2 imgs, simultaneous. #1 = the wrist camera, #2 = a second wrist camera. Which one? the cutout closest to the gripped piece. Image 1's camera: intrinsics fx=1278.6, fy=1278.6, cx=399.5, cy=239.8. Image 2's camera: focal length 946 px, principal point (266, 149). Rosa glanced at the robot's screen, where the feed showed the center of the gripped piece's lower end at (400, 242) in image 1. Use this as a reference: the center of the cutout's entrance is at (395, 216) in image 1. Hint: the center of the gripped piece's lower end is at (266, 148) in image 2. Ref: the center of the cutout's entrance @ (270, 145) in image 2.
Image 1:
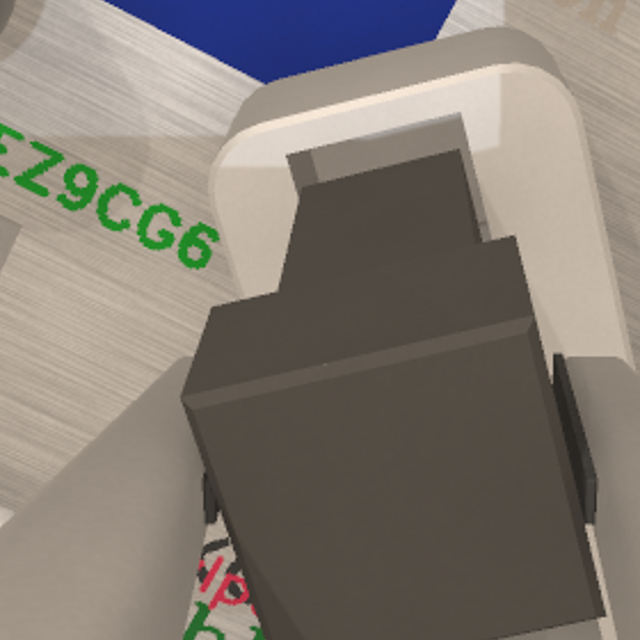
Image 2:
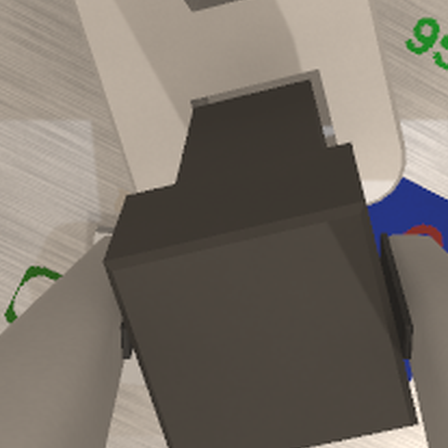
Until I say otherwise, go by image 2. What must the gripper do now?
Shift the gripped piece 1.7 mm farther from the camera. Then push it straight in.
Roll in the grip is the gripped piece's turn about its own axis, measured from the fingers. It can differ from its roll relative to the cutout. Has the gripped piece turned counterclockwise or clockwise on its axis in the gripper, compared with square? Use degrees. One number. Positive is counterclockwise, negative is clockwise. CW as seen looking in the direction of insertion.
+14
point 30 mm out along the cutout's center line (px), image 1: (394, 295)
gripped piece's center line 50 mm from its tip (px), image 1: (400, 406)
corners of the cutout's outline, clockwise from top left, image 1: (285, 154), (460, 111), (500, 275), (333, 315)
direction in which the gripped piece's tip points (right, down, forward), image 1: [0.00, -0.35, 0.94]
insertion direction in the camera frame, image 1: [0.00, -0.34, 0.94]
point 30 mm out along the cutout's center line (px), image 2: (271, 206)
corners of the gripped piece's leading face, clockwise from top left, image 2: (193, 107), (310, 78), (337, 187), (224, 214)
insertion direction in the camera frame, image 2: [0.00, -0.35, 0.94]
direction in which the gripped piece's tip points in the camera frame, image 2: [0.00, -0.35, 0.94]
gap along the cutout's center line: 6.2 mm
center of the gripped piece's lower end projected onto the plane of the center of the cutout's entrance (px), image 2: (266, 137)
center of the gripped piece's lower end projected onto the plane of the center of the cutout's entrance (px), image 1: (400, 227)
